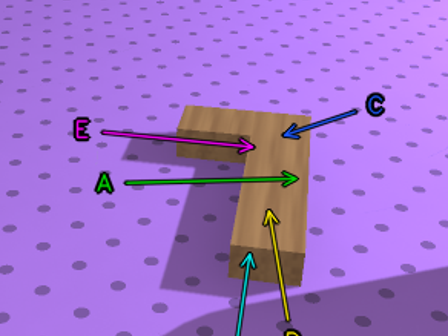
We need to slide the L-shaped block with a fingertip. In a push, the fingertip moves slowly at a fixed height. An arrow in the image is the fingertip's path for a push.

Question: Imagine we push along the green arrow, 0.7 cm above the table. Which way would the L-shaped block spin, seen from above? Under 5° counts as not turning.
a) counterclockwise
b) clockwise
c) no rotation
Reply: a
